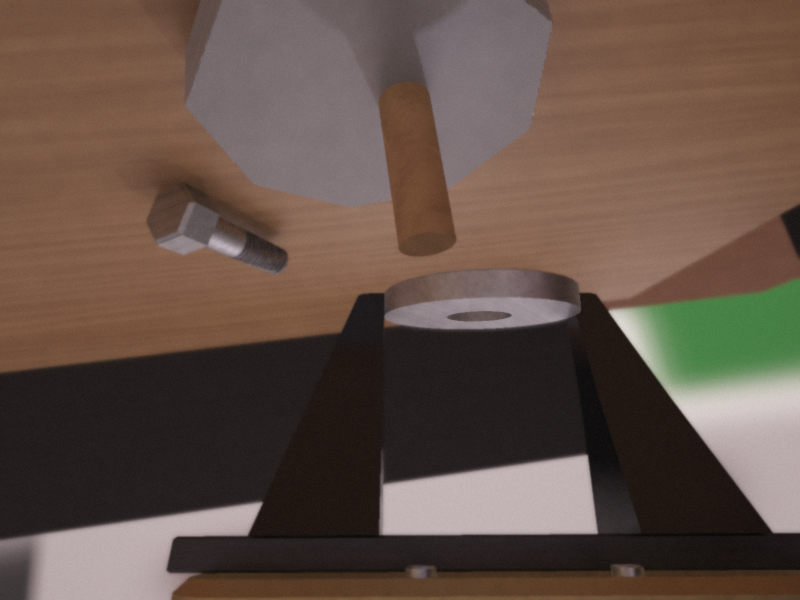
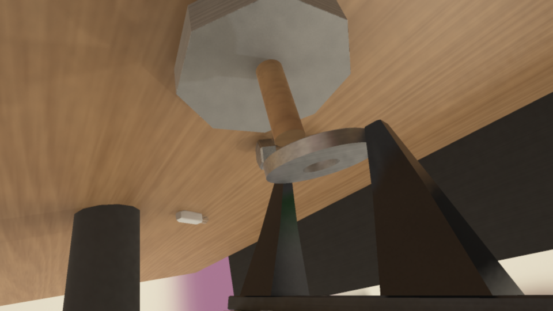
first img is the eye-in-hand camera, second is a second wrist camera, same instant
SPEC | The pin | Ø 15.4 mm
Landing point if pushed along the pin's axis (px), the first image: (468, 242)
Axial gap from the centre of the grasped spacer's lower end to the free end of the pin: 14.4 mm
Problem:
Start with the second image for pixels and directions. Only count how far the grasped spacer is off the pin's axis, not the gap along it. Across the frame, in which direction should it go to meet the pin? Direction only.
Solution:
left
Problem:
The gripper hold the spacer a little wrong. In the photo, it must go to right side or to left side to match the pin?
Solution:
Left side
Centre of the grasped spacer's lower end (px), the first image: (477, 293)
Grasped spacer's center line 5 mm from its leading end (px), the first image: (478, 312)
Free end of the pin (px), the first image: (427, 244)
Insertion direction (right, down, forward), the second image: [-0.23, -0.86, 0.45]
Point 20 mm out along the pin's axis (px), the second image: (301, 175)
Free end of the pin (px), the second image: (290, 138)
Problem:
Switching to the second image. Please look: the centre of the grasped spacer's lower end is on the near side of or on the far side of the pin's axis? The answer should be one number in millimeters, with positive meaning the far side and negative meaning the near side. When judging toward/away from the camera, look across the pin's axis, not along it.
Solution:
-5.8
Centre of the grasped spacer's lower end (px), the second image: (317, 152)
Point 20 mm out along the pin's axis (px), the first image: (439, 317)
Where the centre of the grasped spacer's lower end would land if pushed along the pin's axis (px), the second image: (307, 126)
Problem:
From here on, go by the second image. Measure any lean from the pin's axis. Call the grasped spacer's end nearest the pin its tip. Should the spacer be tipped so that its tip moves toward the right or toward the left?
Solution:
Its tip should move toward the left.
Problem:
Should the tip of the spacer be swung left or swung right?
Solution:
It should be swung left.
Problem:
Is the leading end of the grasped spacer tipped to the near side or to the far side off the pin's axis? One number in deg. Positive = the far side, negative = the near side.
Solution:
-9
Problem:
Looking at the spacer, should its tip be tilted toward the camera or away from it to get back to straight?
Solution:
away
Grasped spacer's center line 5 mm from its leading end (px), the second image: (320, 163)
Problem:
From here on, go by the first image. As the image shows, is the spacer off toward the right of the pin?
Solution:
Yes
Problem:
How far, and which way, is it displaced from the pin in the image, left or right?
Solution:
10.6 mm right
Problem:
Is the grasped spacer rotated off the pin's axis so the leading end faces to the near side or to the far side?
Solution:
Near side
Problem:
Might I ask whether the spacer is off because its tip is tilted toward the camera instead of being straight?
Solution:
Yes
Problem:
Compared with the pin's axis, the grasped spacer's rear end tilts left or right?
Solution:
Left
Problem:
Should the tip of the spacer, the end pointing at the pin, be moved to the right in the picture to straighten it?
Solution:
No
